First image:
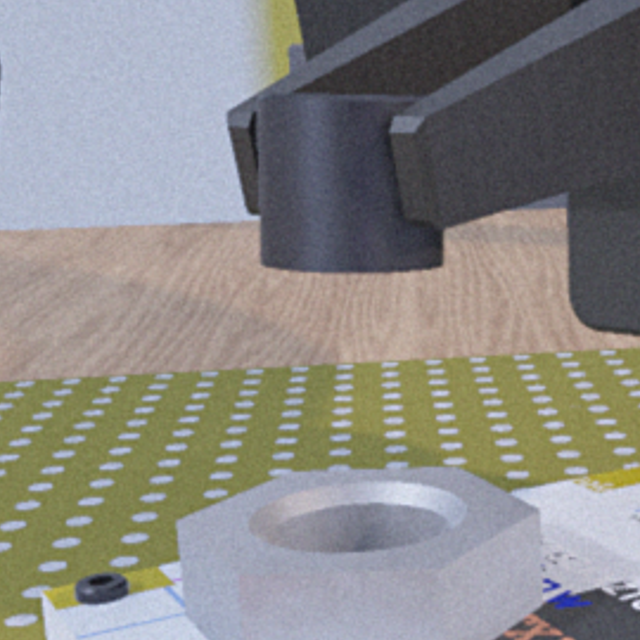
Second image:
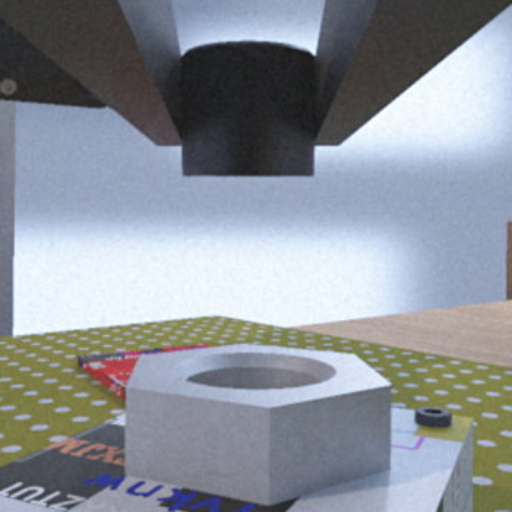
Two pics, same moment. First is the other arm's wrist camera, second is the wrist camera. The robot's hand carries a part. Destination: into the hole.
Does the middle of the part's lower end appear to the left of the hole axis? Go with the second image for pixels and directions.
Yes
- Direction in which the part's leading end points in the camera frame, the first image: [-0.02, 0.98, 0.20]
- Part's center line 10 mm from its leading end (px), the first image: [352, 164]
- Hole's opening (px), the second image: [254, 368]
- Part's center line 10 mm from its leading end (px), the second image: [248, 104]
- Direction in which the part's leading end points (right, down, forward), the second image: [0.00, 1.00, 0.07]

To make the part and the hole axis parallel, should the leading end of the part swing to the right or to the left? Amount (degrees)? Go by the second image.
1 deg left
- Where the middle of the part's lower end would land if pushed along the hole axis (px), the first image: [368, 515]

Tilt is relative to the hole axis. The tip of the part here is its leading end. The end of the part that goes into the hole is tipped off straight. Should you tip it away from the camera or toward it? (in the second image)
toward
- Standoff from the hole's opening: 27.0 mm
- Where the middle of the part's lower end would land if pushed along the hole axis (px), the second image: [246, 369]
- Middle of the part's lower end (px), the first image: [352, 263]
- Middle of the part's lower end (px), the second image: [248, 176]
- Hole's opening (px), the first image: [358, 515]
